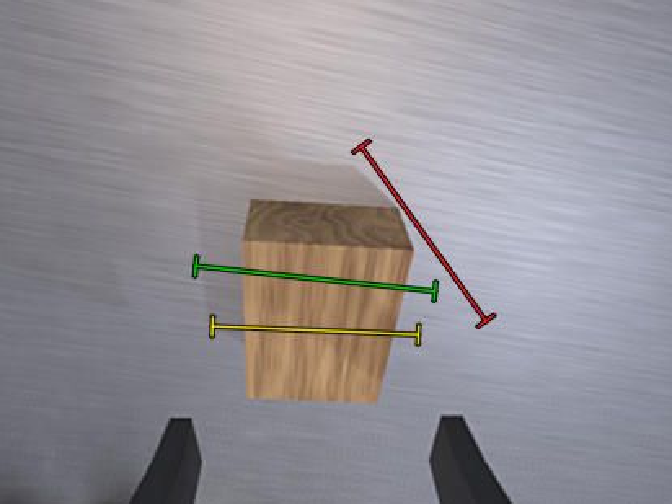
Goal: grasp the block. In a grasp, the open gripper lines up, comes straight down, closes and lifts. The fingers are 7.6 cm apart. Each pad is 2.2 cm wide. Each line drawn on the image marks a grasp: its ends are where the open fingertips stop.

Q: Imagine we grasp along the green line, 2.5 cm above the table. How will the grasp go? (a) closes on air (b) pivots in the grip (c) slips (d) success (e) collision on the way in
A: d
